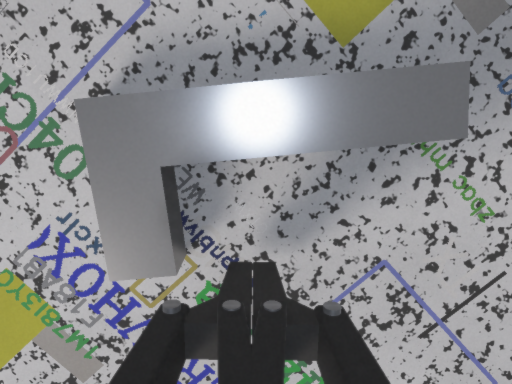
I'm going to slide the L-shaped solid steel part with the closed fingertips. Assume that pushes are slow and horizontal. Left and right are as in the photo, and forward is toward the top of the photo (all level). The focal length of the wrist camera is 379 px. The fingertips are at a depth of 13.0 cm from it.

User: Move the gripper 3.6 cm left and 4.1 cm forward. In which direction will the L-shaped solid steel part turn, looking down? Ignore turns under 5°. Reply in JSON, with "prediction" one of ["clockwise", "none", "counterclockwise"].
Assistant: {"prediction": "clockwise"}
